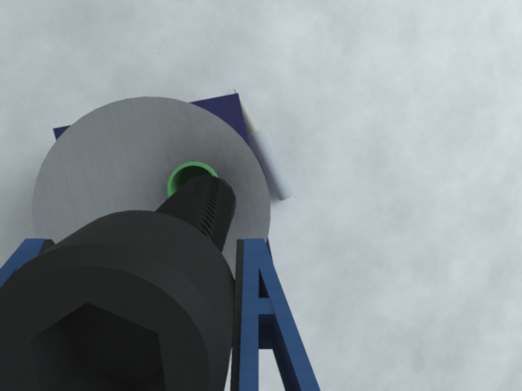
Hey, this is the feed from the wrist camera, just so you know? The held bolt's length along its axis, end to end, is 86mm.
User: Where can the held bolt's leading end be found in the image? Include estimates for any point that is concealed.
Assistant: [207, 202]
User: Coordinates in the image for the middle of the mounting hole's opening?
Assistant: [193, 188]
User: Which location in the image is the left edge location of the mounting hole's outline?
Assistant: [170, 188]
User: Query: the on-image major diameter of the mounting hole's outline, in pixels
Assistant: 46 px
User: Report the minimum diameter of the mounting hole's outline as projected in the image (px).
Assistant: 45 px
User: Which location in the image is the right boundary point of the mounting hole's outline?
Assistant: [216, 188]
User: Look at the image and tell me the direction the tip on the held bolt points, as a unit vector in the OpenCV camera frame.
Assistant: [0.02, -0.22, 0.97]
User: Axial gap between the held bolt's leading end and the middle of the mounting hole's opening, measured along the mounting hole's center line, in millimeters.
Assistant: Can't tell exactly from nearly end-on: roughly 33 to 51 mm. A side view would help.
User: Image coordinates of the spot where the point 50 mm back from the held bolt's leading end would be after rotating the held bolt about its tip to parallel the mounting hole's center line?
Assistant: [204, 233]
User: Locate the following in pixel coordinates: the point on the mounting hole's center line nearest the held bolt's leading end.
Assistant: [187, 200]
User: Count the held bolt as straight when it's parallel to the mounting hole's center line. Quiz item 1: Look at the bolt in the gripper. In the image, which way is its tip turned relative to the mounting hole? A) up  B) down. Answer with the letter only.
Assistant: A
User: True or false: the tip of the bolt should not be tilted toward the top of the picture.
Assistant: True
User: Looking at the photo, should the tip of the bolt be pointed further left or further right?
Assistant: It should be pointed further left.
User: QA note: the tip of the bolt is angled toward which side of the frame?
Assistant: Right
